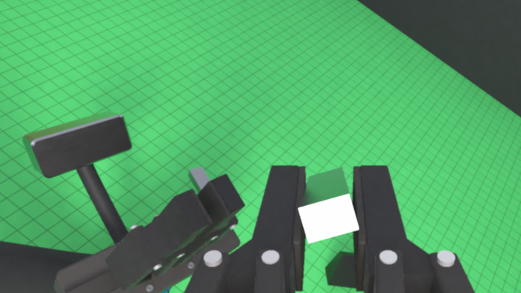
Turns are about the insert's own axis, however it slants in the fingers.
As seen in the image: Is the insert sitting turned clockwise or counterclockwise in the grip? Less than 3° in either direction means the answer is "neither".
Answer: Counterclockwise

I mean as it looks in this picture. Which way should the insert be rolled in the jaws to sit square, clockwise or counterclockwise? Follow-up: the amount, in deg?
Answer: Clockwise, 16°
